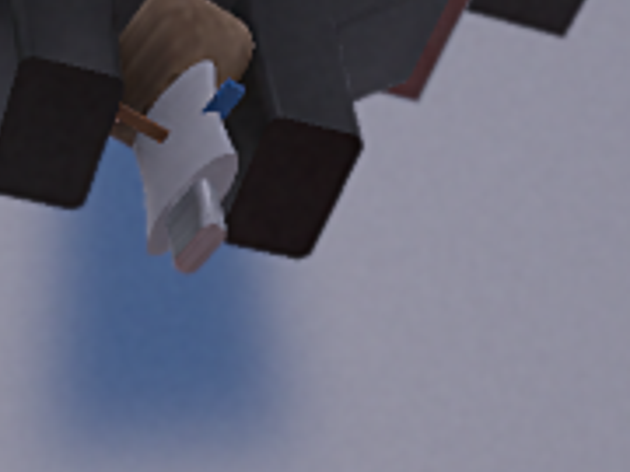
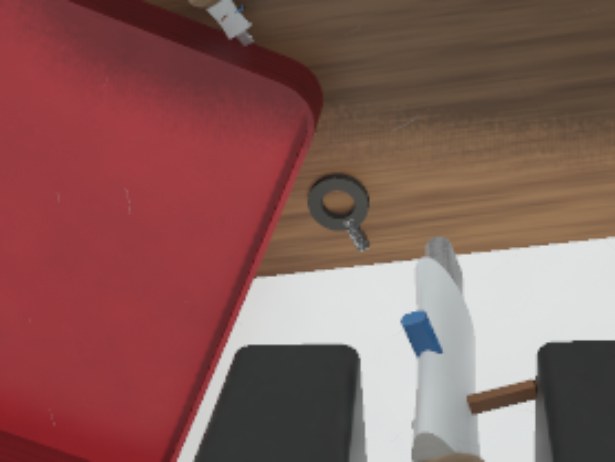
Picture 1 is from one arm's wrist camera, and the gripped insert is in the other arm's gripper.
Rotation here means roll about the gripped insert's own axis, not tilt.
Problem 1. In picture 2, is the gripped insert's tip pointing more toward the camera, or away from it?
Away
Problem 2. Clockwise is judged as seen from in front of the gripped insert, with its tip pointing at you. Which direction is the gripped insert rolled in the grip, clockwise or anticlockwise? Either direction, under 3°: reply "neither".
Clockwise
